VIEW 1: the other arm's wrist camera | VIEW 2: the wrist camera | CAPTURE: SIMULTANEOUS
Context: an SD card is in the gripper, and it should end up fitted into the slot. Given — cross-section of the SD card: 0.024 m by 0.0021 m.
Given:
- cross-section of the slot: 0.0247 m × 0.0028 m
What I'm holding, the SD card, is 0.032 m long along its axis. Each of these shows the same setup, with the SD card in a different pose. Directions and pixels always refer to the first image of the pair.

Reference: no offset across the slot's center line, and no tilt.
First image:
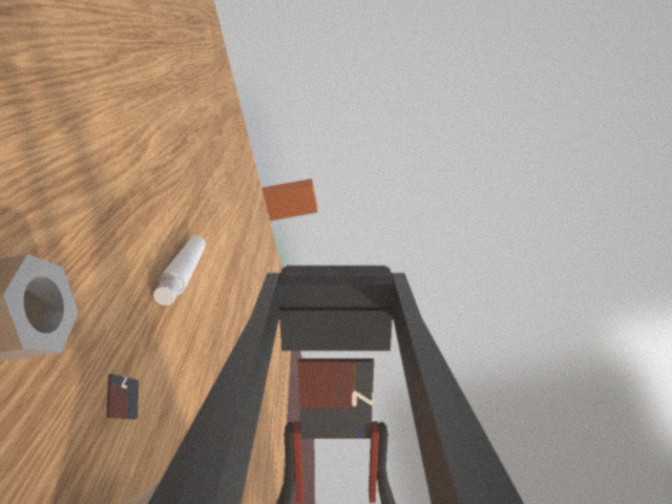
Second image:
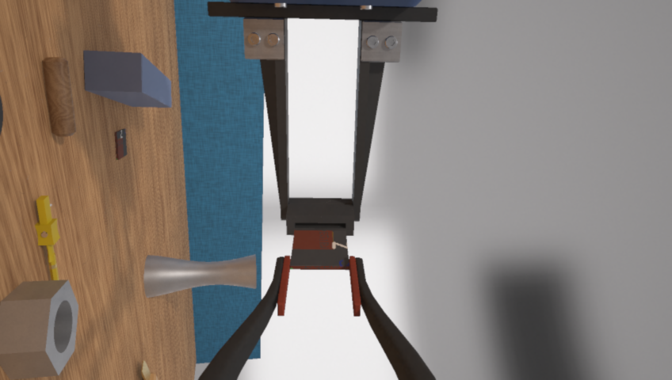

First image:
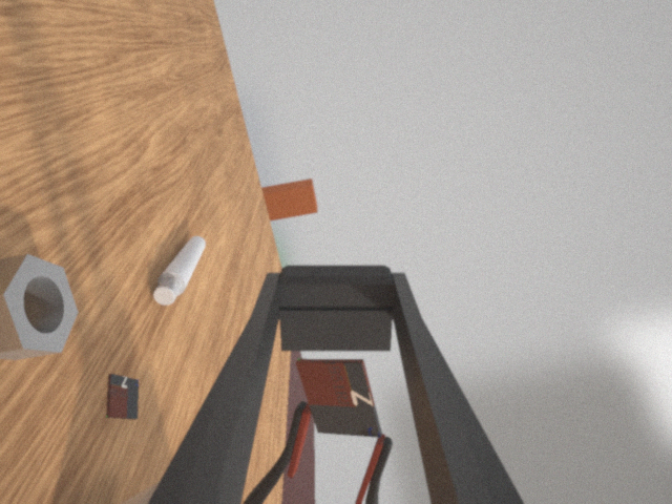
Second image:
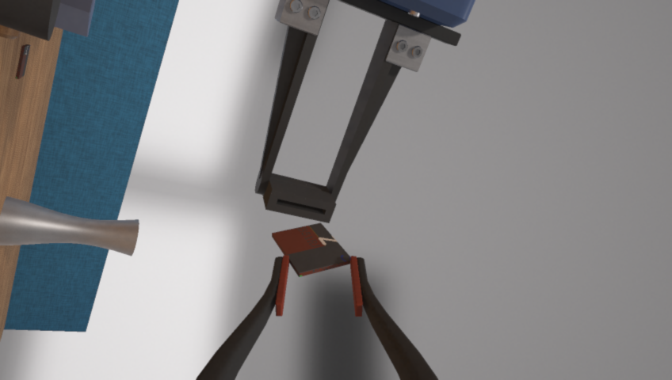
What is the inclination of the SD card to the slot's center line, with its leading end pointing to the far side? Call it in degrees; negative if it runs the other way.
+1.4
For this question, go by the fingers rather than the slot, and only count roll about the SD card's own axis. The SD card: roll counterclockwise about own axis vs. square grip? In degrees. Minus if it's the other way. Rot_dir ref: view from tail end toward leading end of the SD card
-1.4
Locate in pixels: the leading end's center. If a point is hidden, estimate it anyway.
(328, 360)

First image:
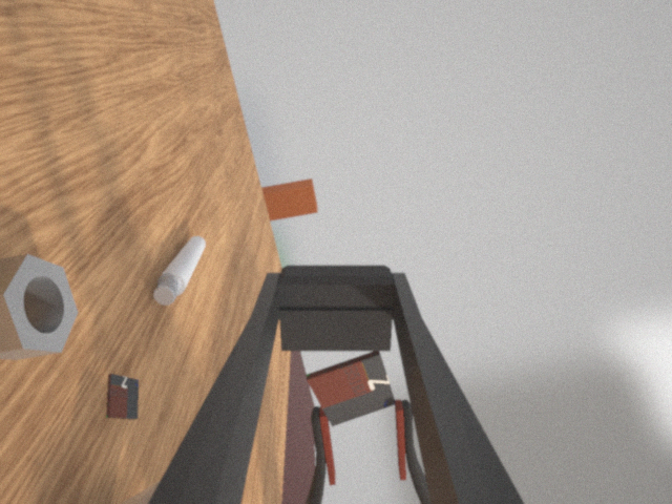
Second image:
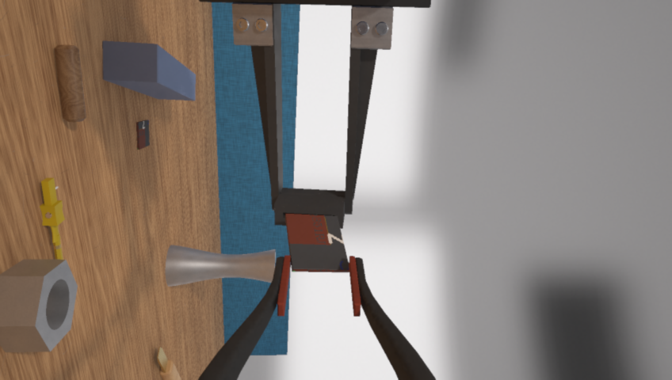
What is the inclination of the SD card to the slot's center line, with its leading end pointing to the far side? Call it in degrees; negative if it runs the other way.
-20.3
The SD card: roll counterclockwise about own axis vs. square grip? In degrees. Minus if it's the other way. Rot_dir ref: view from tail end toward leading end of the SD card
-11.2
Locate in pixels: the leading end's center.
(342, 364)

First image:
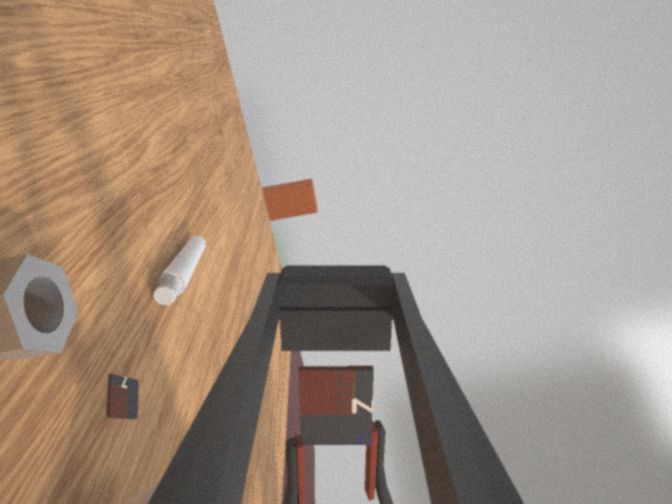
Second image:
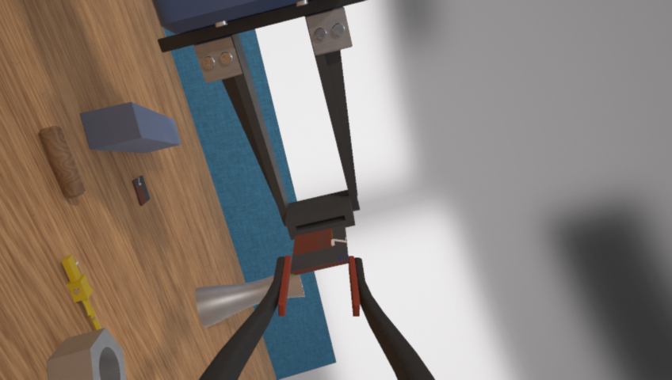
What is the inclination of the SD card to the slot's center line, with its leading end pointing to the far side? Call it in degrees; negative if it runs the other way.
+0.2
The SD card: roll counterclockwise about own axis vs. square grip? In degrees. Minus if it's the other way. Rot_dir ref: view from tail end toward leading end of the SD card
+14.9
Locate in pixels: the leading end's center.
(335, 367)
